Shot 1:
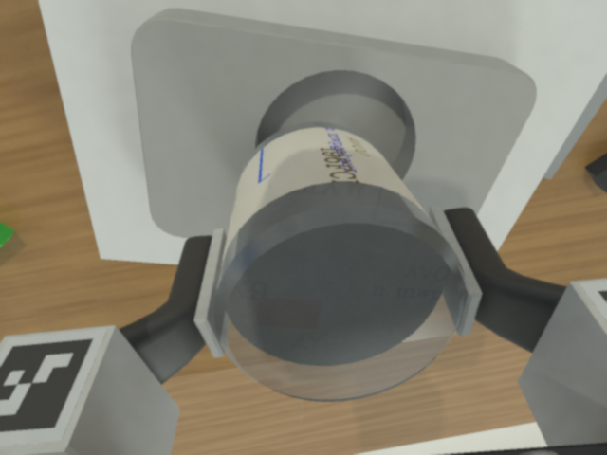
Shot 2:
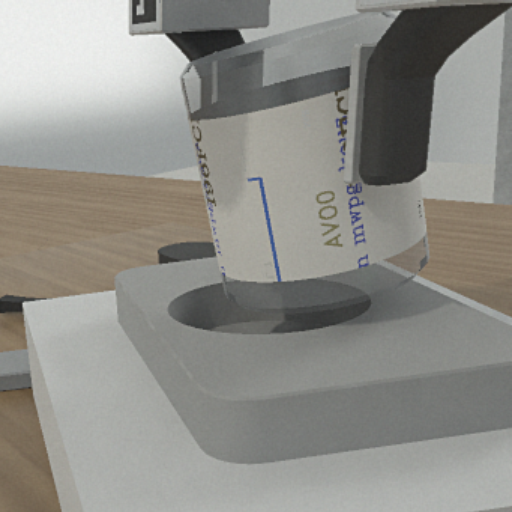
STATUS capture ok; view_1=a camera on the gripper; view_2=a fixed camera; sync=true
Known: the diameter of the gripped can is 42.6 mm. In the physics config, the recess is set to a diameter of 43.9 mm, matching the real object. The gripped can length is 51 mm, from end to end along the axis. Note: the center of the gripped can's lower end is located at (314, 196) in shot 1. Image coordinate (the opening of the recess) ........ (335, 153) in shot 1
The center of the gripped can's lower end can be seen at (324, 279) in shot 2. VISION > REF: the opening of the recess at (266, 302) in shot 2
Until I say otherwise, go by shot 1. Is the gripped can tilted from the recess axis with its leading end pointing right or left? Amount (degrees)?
Left, 3°
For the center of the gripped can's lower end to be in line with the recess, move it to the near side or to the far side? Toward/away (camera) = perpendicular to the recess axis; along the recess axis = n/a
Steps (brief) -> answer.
Shot 1: leading end at (314, 196), recess at (335, 153)
Shot 2: leading end at (324, 279), recess at (266, 302)
Let g be the gap along the axis, d the offset away from shot 1's camera, and s the offset to the right in shot 1
s ≈ -7.7 mm
In shot 1 it looks 10.2 mm out along the axis: 0.47 g + 0.88 d + 0.07 s = 10.2
In shot 2 it looks 4.5 mm out along the axis: 0.96 g + 0.17 d + 0.23 s = 4.5
Solving: g = 4.8 mm, d = 9.6 mm
Answer: Near side
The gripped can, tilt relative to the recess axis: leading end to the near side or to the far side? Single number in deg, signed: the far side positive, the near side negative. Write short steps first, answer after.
Leading end at (314, 196)
50 mm back along its center line: (342, 320)
If it were straight, that would be at (330, 351)
The difference has a component of 26.0 px to the near side
At about 3.5 px/mm, that's 26.0 / 3.5 = 7.4 mm
Its rear end leans asin(7.4 / 50) = 9° that way, so its leading end points to the far side
Answer: 9
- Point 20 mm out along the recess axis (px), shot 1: (344, 193)
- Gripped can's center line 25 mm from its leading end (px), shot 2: (305, 167)
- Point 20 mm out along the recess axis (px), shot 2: (264, 213)
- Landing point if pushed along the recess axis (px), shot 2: (324, 301)
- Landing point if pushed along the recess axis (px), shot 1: (313, 187)
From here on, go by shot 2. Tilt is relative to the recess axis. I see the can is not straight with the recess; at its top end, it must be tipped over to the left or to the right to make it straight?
It must be tipped to the right.
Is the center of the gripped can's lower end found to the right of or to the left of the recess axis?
Right
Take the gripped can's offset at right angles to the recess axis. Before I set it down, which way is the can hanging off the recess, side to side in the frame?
Right
